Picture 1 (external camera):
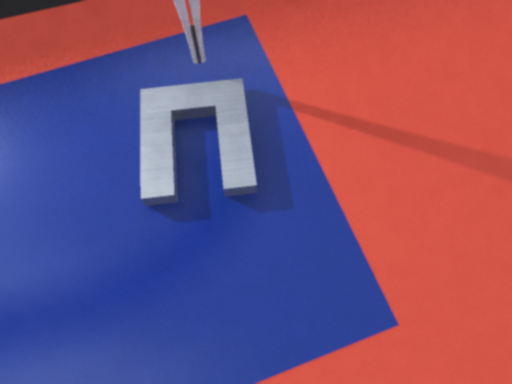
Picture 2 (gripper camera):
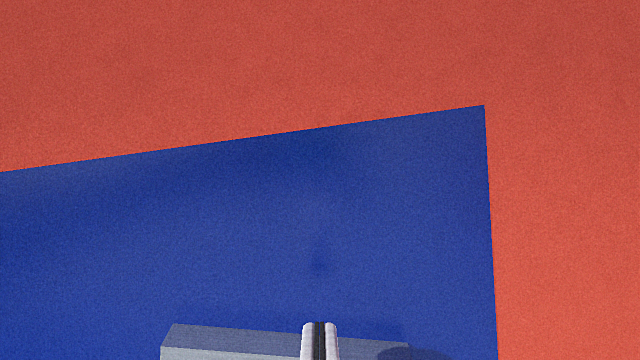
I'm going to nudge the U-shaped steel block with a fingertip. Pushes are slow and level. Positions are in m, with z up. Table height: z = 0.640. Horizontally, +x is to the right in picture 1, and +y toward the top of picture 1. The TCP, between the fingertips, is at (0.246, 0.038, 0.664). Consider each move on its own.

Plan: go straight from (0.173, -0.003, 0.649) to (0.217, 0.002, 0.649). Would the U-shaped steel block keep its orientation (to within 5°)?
No

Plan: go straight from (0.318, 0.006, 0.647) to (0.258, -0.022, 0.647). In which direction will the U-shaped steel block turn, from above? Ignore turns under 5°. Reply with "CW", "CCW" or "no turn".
no turn

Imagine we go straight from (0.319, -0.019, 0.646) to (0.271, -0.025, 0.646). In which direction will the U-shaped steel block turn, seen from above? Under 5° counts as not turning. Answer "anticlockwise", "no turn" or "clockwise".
no turn

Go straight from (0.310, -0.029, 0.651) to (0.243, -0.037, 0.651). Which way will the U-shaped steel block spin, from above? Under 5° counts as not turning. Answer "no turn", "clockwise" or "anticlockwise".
clockwise

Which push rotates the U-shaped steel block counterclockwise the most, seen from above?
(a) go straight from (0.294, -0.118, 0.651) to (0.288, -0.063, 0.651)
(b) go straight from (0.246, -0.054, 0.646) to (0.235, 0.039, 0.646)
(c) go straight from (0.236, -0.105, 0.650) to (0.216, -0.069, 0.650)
(a)

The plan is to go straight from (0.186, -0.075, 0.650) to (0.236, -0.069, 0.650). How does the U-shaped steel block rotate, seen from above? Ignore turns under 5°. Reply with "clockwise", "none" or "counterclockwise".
counterclockwise

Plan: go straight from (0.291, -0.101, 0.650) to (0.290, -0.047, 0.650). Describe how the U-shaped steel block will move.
It slides, and turns counterclockwise by about 20° (seen from above).

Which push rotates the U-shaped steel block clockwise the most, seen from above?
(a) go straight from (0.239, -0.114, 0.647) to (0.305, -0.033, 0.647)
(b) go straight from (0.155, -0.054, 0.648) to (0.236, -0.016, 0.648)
(b)

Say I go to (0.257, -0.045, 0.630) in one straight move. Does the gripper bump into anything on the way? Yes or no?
Yes

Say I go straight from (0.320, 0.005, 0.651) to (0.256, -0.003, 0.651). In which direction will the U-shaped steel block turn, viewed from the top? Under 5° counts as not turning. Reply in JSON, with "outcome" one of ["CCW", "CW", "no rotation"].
{"outcome": "CCW"}

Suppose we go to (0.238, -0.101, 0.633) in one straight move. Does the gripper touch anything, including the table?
Yes

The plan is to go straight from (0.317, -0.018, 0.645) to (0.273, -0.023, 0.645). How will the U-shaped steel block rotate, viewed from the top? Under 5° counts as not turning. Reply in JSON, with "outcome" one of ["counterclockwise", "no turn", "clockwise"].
{"outcome": "no turn"}

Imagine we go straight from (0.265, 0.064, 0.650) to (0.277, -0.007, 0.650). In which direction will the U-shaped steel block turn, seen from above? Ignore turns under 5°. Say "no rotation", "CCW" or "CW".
CW

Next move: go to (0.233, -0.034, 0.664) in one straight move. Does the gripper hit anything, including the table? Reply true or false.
false

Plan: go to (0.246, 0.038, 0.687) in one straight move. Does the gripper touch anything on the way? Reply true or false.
false

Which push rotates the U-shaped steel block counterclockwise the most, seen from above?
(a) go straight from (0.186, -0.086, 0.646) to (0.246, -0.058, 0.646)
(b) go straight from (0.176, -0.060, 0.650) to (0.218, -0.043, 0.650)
(a)
